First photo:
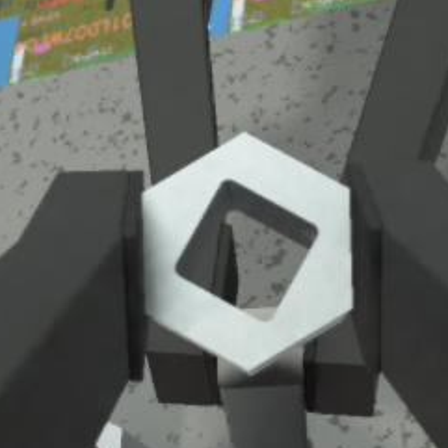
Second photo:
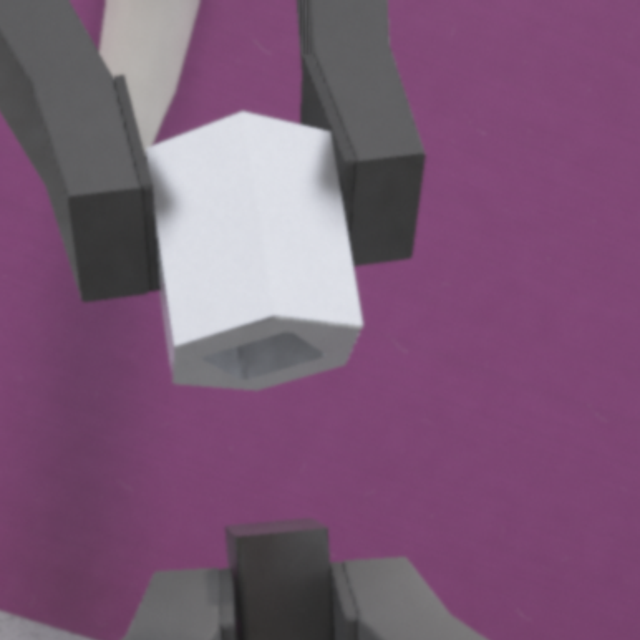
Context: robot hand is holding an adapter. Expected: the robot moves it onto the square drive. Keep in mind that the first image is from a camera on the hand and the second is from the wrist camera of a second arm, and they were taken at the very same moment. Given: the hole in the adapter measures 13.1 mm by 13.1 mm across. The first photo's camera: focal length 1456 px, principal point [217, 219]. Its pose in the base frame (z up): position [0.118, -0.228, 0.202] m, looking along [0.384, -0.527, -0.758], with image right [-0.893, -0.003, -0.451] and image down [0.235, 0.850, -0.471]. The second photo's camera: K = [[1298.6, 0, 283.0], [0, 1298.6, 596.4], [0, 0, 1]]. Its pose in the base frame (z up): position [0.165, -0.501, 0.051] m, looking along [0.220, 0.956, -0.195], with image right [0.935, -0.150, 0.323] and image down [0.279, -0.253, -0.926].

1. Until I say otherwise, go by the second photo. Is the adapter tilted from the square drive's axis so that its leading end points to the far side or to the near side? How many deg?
near side, 19°
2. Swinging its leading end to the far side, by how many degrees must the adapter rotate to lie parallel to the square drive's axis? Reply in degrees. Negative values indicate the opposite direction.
19
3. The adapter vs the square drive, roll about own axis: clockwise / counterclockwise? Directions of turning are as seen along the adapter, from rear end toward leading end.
clockwise
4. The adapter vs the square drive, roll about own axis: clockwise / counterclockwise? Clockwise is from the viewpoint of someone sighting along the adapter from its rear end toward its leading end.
clockwise
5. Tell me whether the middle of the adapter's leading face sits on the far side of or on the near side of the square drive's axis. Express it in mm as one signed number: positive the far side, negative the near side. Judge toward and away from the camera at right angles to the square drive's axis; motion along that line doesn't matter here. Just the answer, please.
-1.8
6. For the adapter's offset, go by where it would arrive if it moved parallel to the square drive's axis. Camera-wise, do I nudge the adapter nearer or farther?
farther
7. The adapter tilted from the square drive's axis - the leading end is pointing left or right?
right
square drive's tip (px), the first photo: [259, 347]
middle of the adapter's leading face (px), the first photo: [249, 271]
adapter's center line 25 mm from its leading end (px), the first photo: [246, 252]
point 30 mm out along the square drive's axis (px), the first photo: [247, 262]
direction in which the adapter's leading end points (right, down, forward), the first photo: [0.04, 0.13, 0.99]
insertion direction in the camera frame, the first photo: [0.08, 0.45, 0.89]
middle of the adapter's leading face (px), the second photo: [265, 357]
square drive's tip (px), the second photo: [275, 526]
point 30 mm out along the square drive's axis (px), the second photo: [259, 304]
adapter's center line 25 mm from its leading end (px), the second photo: [238, 182]
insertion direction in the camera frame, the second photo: [0.07, 0.98, 0.18]
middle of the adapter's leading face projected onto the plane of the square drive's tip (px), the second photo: [277, 528]
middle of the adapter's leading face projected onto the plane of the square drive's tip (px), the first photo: [258, 335]
